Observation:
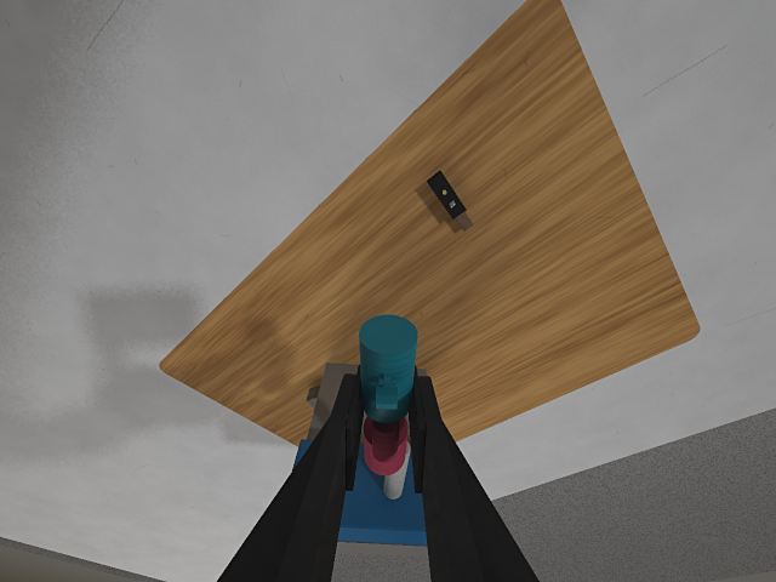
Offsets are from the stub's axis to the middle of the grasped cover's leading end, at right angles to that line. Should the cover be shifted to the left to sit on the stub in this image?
No
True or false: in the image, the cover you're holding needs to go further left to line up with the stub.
False
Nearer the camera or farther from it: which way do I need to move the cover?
Farther from it.
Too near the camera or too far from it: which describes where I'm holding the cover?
Too near the camera.
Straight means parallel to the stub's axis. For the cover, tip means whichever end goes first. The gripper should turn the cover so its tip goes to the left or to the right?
So the tip goes to the left.
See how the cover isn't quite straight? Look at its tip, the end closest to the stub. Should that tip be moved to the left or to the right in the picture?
Left
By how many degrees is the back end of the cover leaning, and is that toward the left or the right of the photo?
3°, toward the left.
